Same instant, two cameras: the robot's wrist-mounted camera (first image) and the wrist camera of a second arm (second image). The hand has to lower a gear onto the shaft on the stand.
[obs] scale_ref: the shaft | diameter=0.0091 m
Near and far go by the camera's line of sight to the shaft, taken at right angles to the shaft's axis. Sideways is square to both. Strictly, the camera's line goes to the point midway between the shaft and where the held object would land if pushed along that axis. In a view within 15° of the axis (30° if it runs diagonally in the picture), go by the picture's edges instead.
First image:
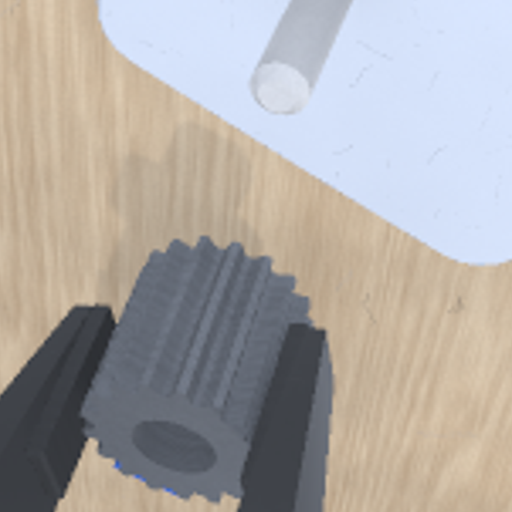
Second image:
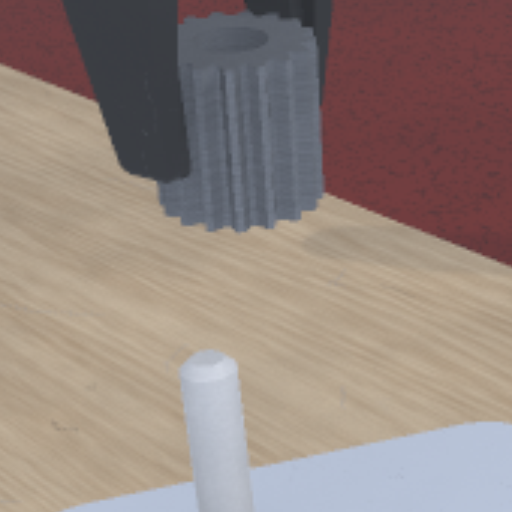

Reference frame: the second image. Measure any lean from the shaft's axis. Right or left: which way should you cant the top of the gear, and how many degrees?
Left, 2 degrees

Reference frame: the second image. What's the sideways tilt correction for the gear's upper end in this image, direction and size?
Left, 2°

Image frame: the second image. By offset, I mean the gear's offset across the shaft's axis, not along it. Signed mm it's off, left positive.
-8.1 mm

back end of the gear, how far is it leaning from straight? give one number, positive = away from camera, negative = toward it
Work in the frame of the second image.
-3°

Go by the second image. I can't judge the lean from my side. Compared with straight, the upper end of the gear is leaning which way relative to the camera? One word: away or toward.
toward

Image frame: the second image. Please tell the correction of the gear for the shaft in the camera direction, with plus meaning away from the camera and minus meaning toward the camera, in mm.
+8.7 mm

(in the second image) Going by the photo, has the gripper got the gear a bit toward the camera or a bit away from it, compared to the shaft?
A bit toward the camera, 8.7 mm.
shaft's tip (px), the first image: (276, 96)
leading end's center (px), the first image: (226, 301)
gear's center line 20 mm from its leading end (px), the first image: (181, 424)
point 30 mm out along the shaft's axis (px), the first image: (213, 234)
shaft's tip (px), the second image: (206, 358)
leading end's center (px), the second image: (241, 196)
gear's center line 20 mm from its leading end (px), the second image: (231, 63)
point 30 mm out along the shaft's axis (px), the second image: (183, 178)
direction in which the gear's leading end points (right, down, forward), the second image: [0.01, 0.86, 0.52]
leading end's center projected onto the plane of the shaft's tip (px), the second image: (262, 377)
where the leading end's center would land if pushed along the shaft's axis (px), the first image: (282, 162)

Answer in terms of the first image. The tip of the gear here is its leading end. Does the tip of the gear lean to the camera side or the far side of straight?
It leans to the camera side, by 3°.

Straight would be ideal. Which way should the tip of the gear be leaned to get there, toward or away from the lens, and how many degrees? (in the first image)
Away from the lens, 3°
